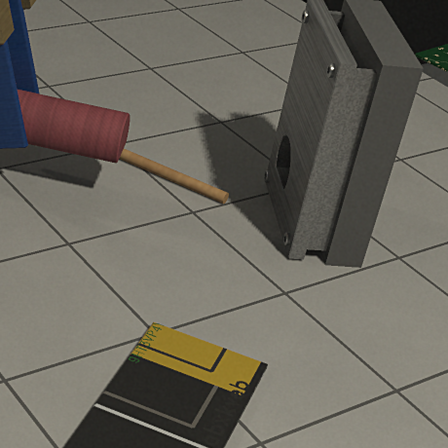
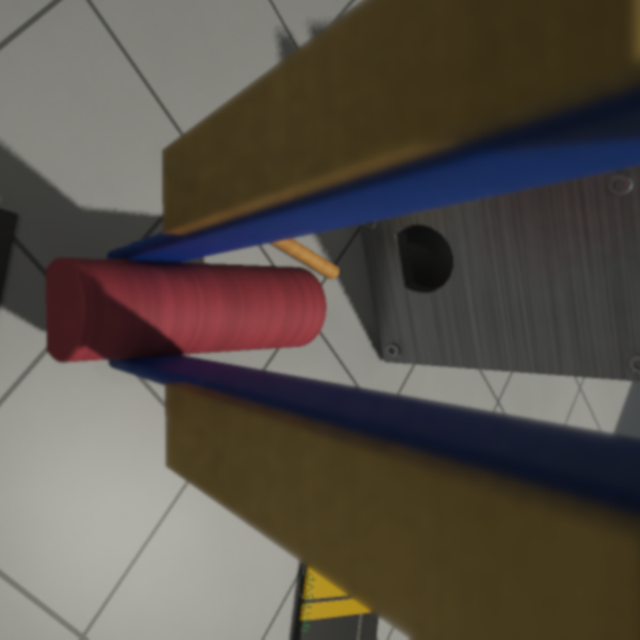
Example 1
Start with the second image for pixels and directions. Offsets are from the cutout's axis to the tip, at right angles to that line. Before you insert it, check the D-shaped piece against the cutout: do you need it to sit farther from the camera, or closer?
Farther
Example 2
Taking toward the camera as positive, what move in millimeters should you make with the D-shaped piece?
-4.7 mm
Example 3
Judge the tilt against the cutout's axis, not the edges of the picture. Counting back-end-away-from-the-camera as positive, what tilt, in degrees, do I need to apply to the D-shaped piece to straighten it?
5 degrees
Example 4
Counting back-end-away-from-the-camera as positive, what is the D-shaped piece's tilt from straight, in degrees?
-5 degrees
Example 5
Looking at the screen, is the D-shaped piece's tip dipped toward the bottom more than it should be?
Yes
